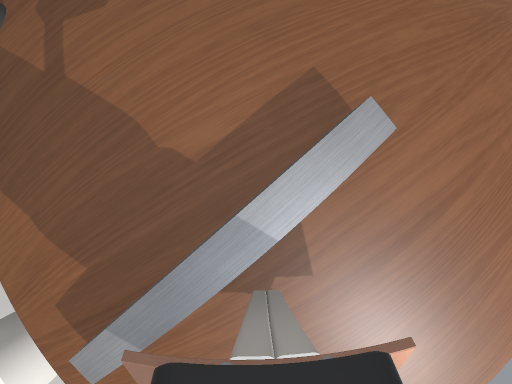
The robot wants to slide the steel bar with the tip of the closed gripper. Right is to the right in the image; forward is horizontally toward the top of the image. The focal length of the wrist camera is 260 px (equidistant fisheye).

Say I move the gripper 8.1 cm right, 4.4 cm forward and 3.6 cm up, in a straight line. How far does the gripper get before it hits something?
All the way

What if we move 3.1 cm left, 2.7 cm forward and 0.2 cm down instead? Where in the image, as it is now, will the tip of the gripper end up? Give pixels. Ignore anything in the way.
(202, 242)
